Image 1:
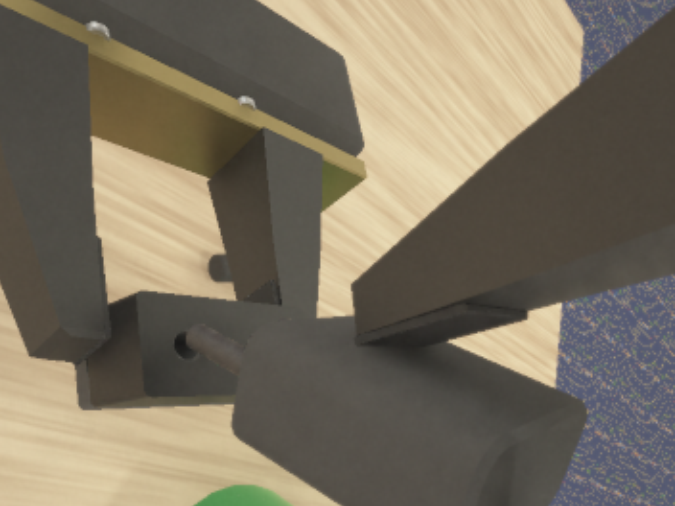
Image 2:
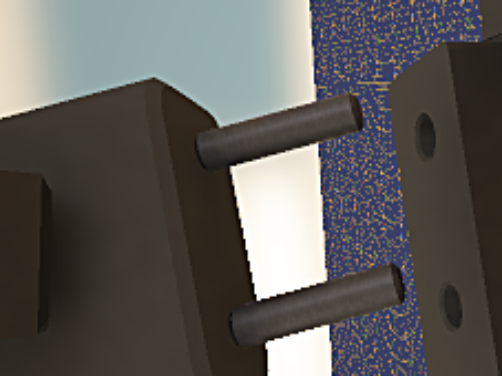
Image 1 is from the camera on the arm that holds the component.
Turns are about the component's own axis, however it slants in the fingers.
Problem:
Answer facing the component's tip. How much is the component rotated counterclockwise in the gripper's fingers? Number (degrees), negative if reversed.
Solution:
-10
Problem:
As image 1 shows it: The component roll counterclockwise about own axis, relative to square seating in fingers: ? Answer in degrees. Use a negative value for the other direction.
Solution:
+10
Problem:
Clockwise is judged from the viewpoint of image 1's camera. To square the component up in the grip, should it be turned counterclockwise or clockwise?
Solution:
clockwise
